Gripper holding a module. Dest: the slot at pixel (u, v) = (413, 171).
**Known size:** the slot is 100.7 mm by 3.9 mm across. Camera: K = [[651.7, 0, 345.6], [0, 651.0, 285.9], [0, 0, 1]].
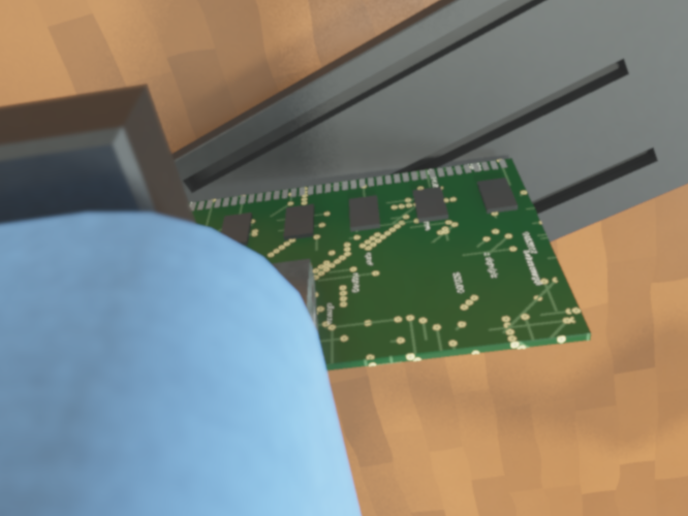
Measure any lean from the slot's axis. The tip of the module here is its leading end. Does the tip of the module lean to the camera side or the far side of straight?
It leans to the camera side, by 6°.
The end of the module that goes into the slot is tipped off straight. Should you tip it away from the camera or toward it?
away
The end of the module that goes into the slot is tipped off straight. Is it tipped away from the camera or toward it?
toward
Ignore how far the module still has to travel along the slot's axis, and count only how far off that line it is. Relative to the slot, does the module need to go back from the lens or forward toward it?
Forward toward the lens, 5.0 mm.
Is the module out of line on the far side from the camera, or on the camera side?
On the far side from the camera, 5.0 mm.
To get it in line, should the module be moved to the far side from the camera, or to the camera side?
To the camera side, 5.0 mm.
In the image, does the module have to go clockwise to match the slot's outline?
No.
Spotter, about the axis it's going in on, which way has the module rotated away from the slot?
Clockwise
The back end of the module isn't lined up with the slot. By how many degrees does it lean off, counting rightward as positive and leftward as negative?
+4°
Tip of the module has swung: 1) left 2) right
1
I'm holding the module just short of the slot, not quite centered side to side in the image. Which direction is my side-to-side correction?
Rightward.
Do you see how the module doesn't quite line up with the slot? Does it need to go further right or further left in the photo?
It needs to go further right.
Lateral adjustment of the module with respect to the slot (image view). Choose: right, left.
Right
